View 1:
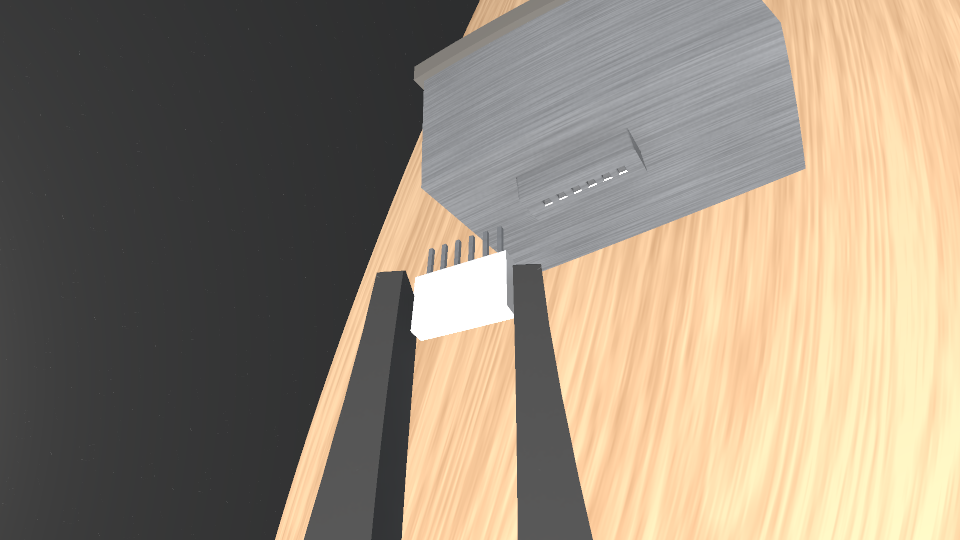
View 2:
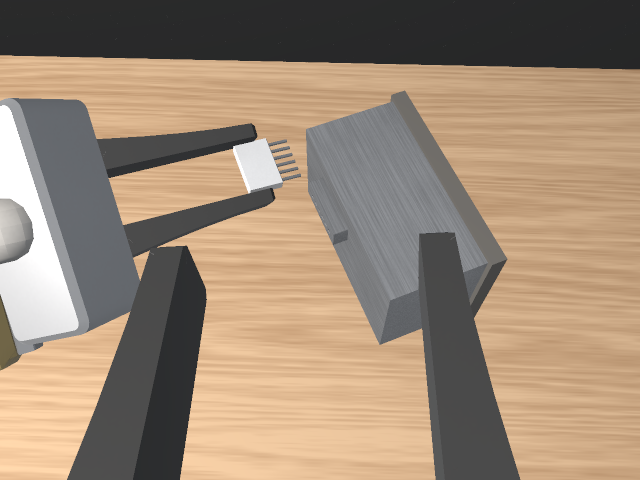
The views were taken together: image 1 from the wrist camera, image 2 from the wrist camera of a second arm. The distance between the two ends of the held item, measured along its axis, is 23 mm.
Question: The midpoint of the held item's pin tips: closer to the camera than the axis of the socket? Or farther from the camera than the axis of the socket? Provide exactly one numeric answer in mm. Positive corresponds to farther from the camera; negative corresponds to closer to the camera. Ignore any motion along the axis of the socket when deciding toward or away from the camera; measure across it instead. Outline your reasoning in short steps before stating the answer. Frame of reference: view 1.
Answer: View 1: leading end at (465, 239), socket at (583, 186)
View 2: leading end at (293, 157), socket at (320, 213)
Let g be the gap along the axis, d the offset away from view 1's camera, and s the offset to the right in view 1
s ≈ -27.1 mm
In view 1 it looks 5.5 mm out along the axis: 0.77 g + 0.64 d + 0.1 s = 5.5
In view 2 it looks 3.1 mm out along the axis: 0.98 g + 0.19 d - 0.01 s = 3.1
Solving: g = 0.5 mm, d = 12.2 mm
Answer: +12.2
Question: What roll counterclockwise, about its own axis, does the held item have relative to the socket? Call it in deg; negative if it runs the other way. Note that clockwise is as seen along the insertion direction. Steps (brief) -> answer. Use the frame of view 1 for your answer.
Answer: Across its leading end, its midline runs from (430, 250) to (502, 227)
Matched to the socket, that would run from (433, 253) to (499, 224)
So it's rolled about 8° clockwise
Answer: -8
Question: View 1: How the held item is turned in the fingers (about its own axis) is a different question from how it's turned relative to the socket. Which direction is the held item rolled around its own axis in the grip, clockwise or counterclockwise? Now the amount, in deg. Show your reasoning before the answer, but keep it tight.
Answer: Across its leading end, its midline runs from (430, 250) to (502, 227)
Square in the fingers, that would run from (425, 241) to (505, 236)
So it's rolled about 20° counterclockwise
Answer: 20 degrees counterclockwise
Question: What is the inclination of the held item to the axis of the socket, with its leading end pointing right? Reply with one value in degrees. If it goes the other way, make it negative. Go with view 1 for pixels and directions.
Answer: +3
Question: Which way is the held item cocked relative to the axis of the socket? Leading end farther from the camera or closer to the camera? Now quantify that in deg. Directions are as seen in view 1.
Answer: 6 degrees farther
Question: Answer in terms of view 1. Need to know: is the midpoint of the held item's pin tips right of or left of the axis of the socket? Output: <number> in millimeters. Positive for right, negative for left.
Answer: -27.1
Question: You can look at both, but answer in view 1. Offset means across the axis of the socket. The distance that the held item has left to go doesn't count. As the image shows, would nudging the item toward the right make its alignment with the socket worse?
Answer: No
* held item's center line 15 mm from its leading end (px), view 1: (462, 292)
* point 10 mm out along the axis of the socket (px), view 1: (592, 224)
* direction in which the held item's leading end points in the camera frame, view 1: [0.02, -0.78, 0.62]
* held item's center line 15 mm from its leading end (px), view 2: (260, 165)
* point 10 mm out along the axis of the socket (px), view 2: (297, 221)
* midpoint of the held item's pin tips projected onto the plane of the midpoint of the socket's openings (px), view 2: (294, 157)
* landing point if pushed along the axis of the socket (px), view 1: (465, 237)
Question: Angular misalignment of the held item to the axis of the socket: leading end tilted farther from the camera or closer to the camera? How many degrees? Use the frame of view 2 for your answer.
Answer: 6 degrees farther
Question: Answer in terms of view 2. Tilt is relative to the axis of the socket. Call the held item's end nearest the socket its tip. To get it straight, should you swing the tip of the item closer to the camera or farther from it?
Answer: closer
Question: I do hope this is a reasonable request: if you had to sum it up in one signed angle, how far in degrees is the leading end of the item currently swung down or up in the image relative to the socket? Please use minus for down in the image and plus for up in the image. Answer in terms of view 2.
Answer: -4°
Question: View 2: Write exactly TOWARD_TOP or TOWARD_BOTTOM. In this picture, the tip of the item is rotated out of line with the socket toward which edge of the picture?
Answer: TOWARD_BOTTOM
